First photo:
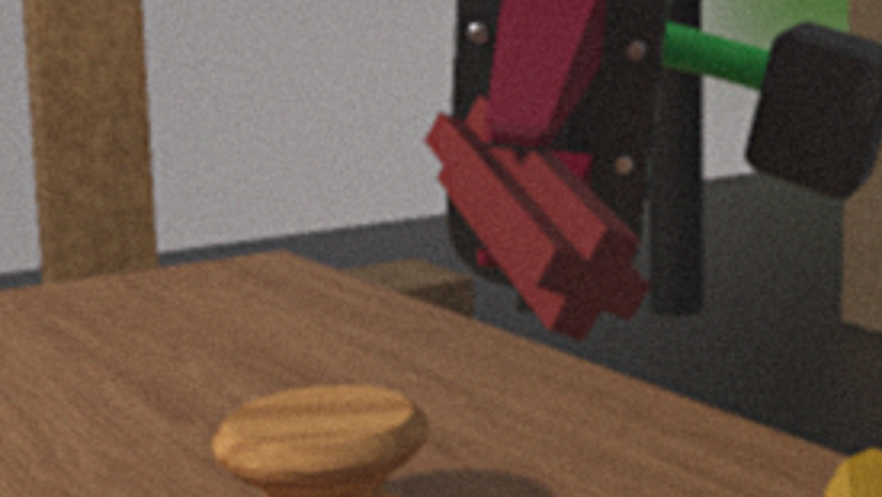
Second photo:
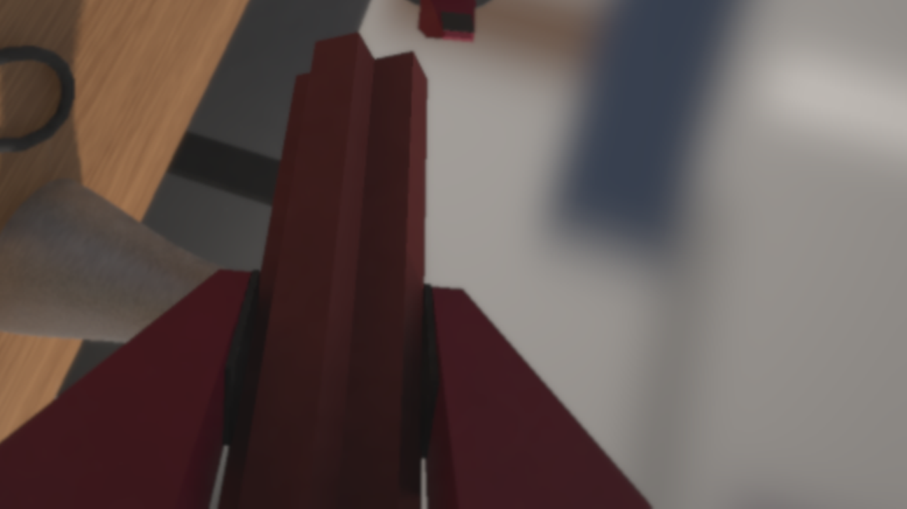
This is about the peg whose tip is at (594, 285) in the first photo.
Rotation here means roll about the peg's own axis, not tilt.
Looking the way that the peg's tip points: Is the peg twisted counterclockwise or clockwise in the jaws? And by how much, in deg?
26° counterclockwise

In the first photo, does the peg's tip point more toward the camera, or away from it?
Toward

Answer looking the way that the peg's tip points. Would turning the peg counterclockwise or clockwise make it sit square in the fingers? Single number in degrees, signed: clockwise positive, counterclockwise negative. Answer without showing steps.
26

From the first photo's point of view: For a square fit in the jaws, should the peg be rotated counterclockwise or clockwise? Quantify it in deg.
26° counterclockwise

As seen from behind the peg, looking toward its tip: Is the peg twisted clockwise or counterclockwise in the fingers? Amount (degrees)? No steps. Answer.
26° counterclockwise
